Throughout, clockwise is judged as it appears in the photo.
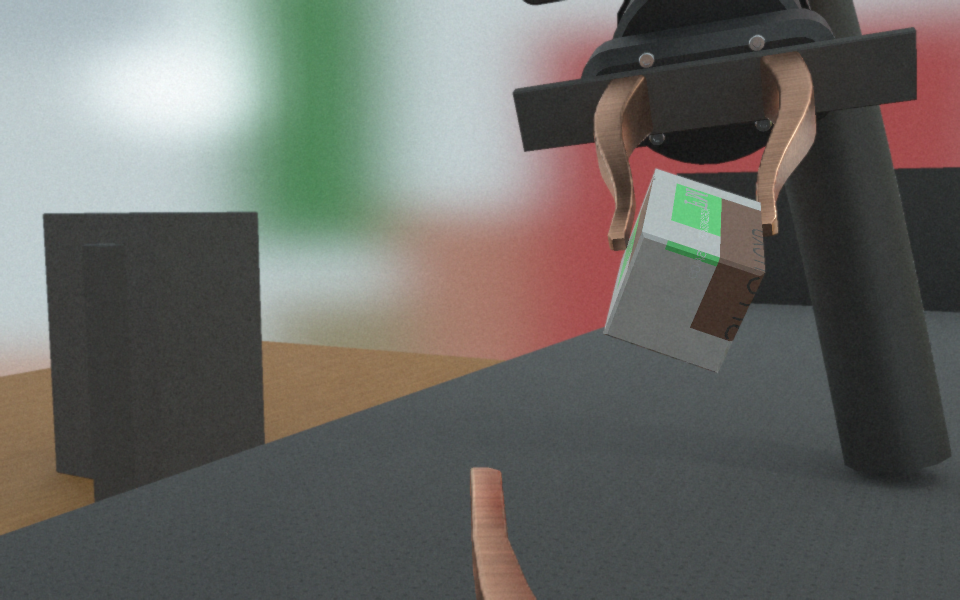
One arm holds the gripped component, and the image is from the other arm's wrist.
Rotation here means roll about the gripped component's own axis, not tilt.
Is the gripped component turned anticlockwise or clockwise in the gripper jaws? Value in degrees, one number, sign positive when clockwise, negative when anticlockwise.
27
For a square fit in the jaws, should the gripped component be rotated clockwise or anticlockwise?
Anticlockwise
